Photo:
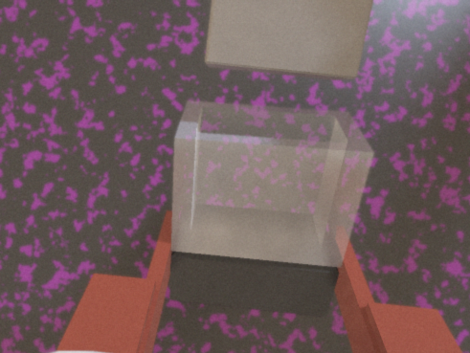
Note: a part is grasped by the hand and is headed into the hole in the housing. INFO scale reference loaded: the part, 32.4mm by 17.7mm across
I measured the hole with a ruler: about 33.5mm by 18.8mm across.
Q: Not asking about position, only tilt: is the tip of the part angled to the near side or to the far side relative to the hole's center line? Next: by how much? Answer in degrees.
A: near side, 16°
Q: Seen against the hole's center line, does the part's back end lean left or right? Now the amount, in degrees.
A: right, 1°
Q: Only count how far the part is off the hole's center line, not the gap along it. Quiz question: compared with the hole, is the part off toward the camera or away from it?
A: Away from it
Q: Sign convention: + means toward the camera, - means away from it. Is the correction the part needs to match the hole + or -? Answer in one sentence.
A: The correction is +.
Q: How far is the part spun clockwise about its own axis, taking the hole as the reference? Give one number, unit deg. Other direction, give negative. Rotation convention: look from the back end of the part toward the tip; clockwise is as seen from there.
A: 0
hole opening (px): [269, 123]
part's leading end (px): [275, 72]
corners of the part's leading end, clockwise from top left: [206, 63], [355, 78], [336, 80], [208, 67]
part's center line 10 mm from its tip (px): [283, 25]
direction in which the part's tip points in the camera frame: [-0.10, 0.95, 0.30]
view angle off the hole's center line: 71°
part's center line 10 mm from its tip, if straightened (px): [282, 25]
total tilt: 16°
